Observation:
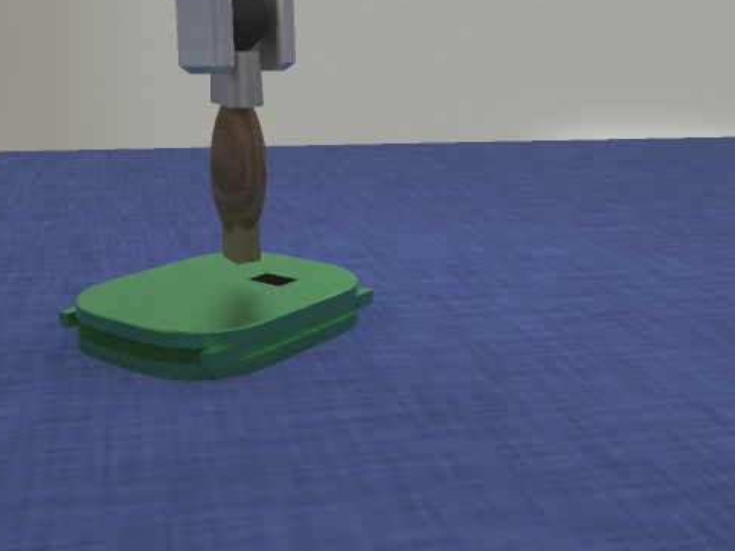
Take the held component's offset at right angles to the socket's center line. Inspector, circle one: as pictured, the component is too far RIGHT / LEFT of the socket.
Left
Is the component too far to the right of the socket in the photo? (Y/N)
N
